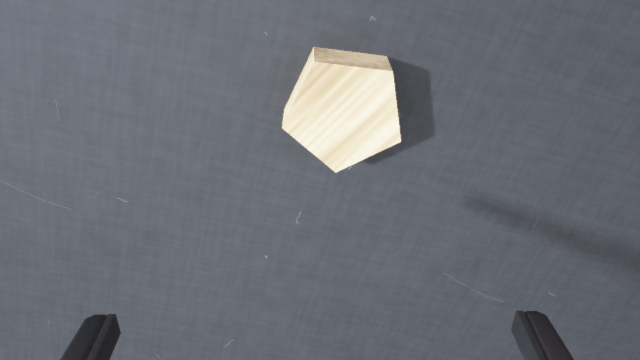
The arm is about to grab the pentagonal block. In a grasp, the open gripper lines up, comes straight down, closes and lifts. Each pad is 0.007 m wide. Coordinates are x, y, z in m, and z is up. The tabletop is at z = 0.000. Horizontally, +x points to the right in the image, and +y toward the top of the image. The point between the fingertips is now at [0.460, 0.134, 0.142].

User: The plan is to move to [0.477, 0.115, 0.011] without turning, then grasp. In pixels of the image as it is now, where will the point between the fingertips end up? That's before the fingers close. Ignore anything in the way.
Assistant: [349, 153]

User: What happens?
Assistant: A finger catches its edge, and pushes it aside.
